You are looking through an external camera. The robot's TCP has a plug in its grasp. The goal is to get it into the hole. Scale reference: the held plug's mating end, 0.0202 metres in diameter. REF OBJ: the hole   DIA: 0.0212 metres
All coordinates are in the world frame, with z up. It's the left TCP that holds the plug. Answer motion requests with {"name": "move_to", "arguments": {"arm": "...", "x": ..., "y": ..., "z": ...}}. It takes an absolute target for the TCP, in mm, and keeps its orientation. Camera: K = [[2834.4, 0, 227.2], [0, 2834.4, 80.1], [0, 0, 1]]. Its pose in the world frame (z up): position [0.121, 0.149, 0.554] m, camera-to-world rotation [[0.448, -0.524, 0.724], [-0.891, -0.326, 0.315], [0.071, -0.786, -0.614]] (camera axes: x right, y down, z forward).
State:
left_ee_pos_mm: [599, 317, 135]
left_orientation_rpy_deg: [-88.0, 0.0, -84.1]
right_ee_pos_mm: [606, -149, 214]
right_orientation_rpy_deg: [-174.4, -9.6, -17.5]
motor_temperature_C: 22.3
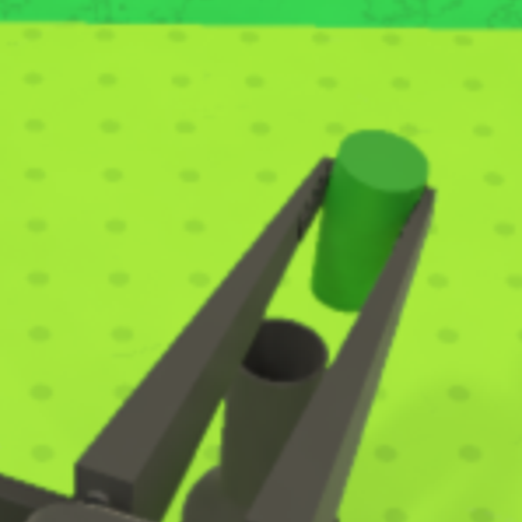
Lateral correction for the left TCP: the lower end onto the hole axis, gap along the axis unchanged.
{"name": "move_to", "arguments": {"arm": "left", "x": 591, "y": 328, "z": 135}}

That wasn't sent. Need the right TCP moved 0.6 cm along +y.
{"name": "move_to", "arguments": {"arm": "right", "x": 606, "y": -143, "z": 214}}
